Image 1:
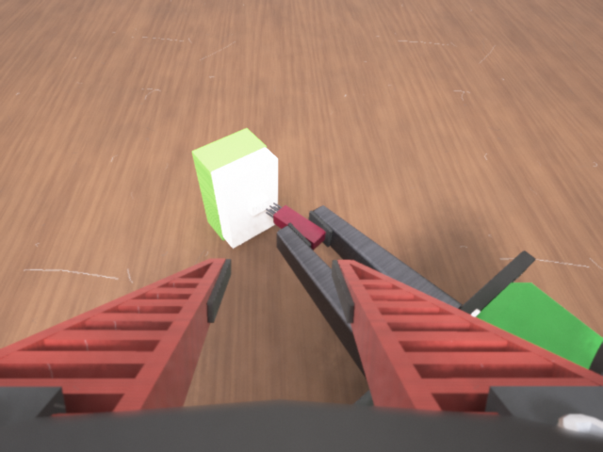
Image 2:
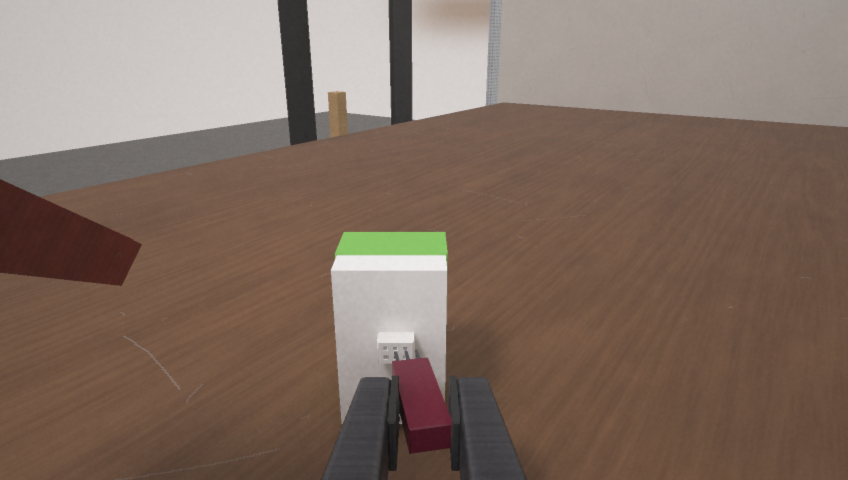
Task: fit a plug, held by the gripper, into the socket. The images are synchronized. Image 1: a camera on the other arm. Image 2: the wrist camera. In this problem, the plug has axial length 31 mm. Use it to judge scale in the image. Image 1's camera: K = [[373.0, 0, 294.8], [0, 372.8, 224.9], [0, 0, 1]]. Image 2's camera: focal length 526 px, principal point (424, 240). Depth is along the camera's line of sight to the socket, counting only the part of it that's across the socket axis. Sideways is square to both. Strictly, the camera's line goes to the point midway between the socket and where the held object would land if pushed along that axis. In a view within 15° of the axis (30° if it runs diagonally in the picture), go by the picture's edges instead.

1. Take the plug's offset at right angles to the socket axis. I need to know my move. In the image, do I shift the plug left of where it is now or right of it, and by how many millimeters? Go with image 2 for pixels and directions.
Left of it, 2.6 mm
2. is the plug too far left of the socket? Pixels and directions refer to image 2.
no
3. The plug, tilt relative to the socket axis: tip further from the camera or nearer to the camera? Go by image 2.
further
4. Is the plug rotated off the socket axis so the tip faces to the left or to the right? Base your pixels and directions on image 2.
left
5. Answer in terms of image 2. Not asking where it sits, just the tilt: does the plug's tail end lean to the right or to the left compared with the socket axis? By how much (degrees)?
right, 11 degrees
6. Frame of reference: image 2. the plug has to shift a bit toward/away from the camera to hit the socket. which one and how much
away, 1.6 mm
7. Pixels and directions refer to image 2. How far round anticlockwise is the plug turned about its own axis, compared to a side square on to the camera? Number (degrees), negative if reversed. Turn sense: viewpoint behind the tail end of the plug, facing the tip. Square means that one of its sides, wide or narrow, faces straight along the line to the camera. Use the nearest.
-14
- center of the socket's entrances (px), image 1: (261, 207)
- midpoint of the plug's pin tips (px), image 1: (269, 207)
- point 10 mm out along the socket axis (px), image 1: (273, 220)
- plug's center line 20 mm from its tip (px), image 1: (301, 229)
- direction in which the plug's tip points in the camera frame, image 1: [-0.75, -0.51, 0.41]
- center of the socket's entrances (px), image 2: (395, 353)
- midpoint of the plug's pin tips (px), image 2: (405, 356)
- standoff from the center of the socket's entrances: 3.4 mm
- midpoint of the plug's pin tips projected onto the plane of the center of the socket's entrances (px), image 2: (406, 348)
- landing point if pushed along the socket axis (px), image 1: (265, 203)
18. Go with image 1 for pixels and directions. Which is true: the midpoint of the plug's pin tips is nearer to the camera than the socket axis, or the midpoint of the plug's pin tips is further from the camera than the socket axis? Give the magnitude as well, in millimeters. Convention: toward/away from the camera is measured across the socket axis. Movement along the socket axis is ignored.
0.0 mm
